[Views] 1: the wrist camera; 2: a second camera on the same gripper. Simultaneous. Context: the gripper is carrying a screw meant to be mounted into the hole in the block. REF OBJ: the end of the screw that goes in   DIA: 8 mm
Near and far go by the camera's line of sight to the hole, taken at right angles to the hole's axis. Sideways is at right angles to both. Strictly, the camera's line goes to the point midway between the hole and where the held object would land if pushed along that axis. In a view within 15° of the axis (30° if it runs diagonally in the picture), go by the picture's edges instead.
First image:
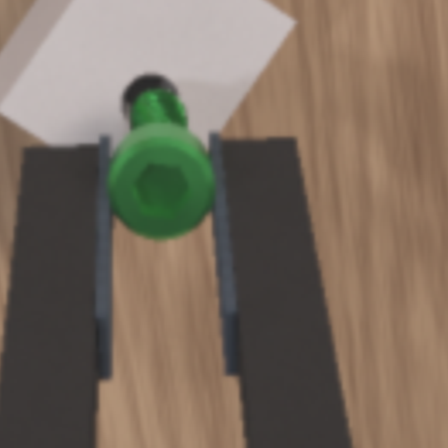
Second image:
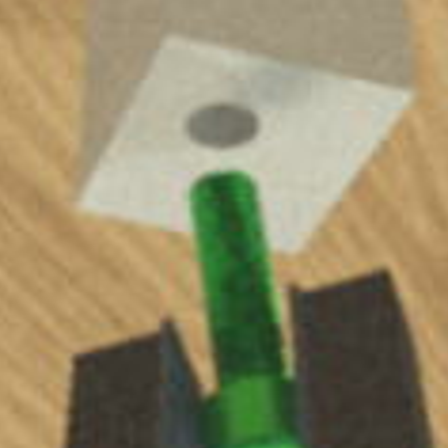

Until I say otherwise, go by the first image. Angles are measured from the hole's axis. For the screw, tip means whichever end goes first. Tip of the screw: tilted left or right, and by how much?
Right by 7°
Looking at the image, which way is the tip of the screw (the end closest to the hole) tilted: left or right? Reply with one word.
right
